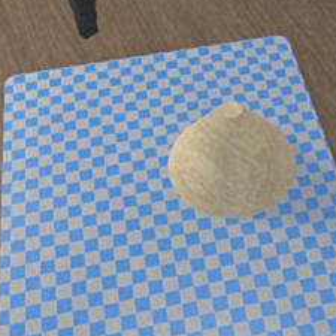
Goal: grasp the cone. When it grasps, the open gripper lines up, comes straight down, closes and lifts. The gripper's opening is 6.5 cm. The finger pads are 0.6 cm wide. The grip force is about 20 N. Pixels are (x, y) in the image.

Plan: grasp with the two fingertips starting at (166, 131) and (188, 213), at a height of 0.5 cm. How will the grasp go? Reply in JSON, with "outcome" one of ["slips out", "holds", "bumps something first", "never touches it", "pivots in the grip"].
{"outcome": "slips out"}
